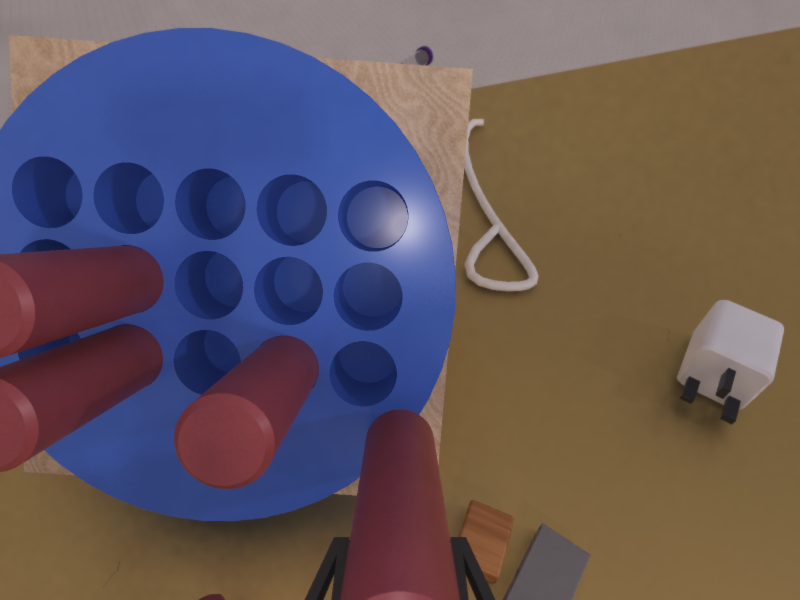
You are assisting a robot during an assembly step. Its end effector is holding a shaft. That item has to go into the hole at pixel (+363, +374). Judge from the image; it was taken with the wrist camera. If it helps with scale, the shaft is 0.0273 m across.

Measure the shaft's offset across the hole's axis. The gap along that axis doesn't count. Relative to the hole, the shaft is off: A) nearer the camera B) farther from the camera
B

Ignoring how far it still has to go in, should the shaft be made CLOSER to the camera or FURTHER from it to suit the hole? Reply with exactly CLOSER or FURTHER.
CLOSER

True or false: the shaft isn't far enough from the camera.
False

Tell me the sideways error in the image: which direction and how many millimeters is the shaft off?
Right, 18 mm
